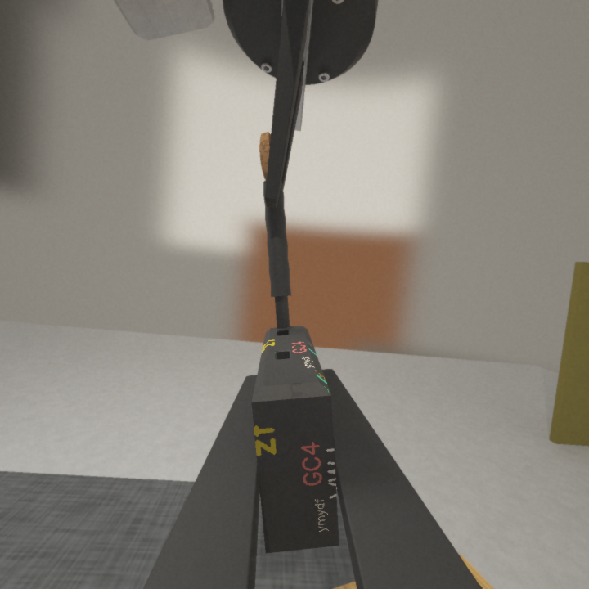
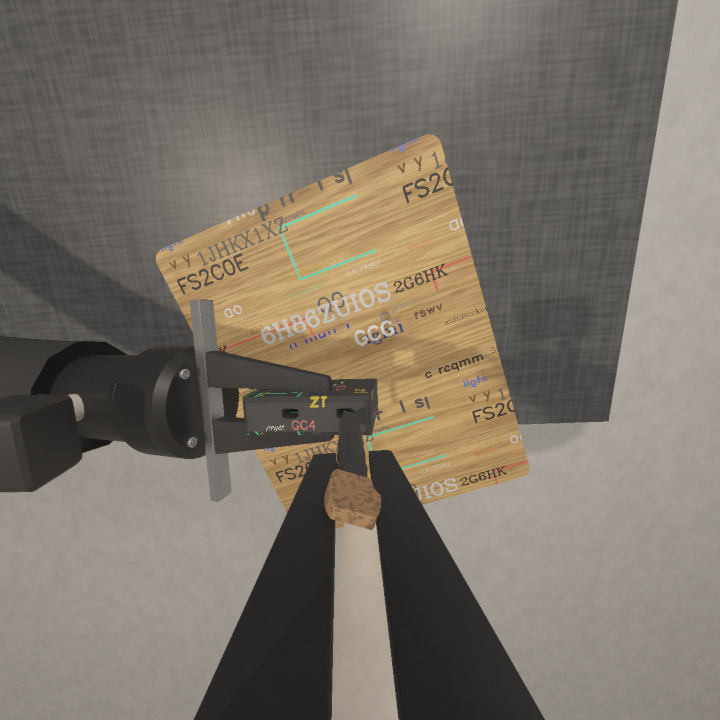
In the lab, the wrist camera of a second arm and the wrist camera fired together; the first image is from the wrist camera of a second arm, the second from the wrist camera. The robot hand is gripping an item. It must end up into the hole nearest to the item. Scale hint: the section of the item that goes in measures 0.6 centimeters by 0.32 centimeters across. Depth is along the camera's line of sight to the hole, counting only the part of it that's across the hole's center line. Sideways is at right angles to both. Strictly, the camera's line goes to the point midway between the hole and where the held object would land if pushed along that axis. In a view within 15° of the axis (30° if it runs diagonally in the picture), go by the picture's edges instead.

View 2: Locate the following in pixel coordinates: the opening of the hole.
(345, 413)
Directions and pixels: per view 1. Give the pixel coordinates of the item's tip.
(283, 327)
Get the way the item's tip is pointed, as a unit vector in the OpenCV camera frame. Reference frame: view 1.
[0.07, 1.00, -0.03]
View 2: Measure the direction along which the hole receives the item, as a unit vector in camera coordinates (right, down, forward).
[0.13, -0.14, 0.98]
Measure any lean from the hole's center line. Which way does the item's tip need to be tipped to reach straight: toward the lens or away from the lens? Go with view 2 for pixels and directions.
Toward the lens, by 5°.
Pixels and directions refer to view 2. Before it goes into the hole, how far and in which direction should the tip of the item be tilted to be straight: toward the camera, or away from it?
5° toward the camera
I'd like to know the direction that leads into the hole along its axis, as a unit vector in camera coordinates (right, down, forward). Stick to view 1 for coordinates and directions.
[0.07, 0.99, 0.14]
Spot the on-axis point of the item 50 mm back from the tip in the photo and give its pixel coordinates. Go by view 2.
(351, 470)
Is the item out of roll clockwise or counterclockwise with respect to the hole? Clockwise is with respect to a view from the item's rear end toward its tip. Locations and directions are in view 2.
Clockwise
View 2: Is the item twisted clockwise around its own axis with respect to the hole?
Yes
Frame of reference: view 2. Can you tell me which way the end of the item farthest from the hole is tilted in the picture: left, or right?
Right
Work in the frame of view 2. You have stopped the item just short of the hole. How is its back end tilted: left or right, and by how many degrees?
Right, 8°
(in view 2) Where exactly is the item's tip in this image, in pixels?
(349, 415)
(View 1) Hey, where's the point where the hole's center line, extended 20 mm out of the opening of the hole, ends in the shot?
(278, 278)
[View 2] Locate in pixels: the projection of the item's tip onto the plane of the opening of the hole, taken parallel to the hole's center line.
(350, 414)
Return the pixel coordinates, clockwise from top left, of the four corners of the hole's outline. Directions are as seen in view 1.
(277, 330), (288, 329), (288, 334), (277, 335)
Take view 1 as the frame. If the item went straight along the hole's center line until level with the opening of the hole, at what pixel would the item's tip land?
(283, 331)
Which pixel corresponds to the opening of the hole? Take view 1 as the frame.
(282, 332)
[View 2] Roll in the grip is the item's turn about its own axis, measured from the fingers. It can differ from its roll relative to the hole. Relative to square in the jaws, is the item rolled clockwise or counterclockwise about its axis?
Clockwise
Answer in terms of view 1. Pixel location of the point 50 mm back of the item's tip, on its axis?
(273, 195)
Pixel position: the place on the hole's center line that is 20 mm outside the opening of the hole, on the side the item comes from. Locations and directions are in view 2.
(335, 430)
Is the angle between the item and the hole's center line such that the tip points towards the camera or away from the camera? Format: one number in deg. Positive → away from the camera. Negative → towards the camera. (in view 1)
-10
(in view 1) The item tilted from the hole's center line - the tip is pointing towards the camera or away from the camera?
Towards
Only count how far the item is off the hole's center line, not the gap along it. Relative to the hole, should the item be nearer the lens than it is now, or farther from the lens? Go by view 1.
Nearer
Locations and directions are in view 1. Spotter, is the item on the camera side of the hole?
No
